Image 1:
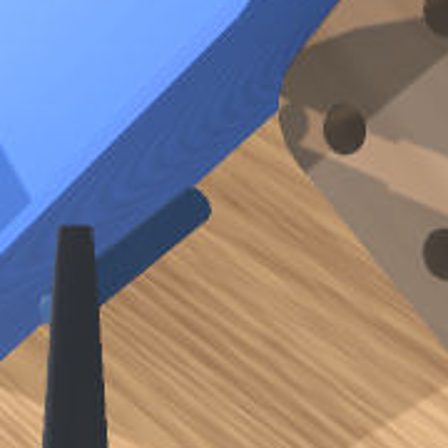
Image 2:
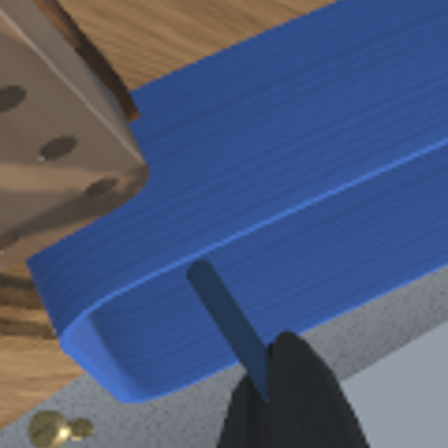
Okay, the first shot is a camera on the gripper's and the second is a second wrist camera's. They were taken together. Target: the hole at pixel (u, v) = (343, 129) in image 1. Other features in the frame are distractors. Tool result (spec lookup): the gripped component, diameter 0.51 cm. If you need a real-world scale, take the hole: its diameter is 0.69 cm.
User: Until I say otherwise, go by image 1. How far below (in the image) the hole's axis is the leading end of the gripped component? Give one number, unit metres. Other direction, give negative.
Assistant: 0.0051
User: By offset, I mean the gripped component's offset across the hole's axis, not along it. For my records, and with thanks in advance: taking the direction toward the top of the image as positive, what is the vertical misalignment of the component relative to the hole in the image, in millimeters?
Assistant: -5.1 mm
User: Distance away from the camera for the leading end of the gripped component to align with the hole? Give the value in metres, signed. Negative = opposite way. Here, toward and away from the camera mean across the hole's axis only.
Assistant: -0.0084
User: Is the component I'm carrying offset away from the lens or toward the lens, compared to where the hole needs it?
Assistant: It's offset away from the lens.
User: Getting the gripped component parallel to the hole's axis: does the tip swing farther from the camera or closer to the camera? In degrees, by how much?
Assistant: closer, 0.5 degrees
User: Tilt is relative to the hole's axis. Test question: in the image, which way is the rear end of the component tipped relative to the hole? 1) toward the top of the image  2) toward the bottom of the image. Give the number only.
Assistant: 2
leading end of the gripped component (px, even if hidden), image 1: [196, 202]
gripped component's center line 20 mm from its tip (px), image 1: [106, 274]
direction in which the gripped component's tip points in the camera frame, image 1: [0.59, -0.47, 0.65]
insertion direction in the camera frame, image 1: [0.69, -0.20, 0.69]
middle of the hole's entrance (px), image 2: [101, 187]
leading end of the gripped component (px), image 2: [197, 267]
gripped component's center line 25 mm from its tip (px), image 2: [264, 372]
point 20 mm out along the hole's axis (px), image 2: [142, 279]
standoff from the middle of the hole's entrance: 0.0229 m
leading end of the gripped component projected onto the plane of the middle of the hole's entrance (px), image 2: [147, 162]
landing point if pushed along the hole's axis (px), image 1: [302, 177]
